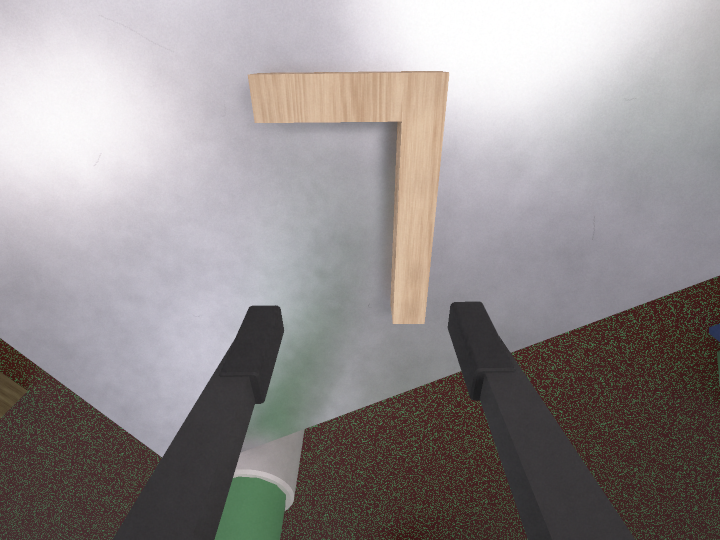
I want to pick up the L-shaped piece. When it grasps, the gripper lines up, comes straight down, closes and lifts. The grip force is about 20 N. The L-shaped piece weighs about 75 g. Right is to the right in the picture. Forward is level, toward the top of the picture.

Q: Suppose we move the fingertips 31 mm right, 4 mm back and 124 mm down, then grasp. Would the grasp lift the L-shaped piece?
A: Yes
